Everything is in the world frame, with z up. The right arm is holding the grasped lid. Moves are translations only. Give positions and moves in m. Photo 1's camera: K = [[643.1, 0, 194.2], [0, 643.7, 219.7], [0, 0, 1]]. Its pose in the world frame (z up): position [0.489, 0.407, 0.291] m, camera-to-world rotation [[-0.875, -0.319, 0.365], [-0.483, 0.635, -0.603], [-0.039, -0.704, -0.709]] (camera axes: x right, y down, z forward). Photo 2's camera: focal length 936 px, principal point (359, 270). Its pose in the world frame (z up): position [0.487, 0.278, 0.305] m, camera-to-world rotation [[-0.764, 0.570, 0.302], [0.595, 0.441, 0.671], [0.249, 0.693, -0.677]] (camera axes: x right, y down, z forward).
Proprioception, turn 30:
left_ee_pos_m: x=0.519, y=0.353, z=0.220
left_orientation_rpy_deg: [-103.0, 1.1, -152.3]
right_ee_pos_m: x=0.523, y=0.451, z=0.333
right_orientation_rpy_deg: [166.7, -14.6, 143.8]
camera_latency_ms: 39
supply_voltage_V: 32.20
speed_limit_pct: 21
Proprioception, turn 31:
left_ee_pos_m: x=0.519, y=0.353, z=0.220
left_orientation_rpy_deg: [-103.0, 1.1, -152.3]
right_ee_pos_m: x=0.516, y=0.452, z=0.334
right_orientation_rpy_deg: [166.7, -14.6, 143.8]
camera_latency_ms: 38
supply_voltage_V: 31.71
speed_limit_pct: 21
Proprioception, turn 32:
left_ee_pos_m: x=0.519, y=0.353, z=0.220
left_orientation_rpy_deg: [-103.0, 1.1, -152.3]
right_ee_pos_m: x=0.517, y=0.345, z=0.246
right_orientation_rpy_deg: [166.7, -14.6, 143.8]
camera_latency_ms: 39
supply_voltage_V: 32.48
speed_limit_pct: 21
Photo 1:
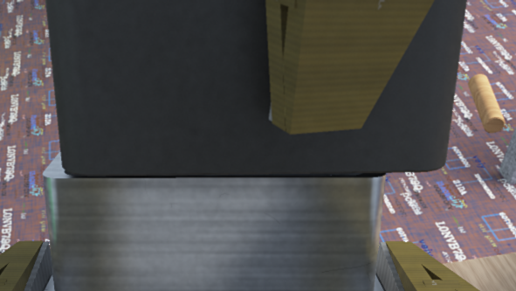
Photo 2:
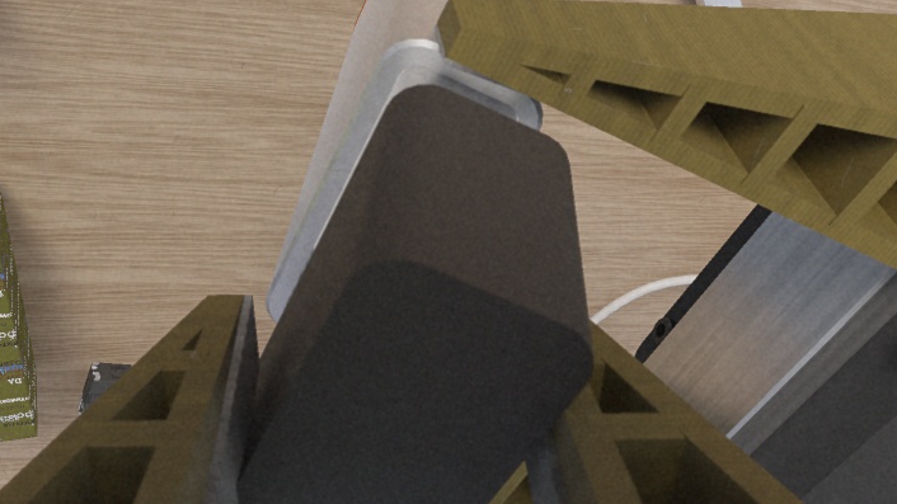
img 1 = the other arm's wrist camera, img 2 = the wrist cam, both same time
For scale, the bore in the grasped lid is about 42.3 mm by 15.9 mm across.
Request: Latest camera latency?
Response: 39 ms
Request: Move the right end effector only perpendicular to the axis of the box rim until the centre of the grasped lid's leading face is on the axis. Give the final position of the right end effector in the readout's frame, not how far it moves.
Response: x=0.521, y=0.347, z=0.246
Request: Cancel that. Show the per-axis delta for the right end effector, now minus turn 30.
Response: x=-0.006, y=-0.106, z=-0.087
